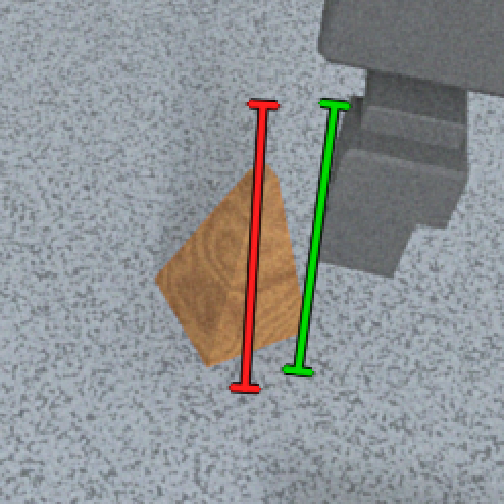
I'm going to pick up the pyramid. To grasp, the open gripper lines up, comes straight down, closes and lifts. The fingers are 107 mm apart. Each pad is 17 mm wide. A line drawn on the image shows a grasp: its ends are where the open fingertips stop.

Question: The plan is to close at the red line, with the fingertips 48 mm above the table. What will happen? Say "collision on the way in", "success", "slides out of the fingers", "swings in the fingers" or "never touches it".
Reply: success
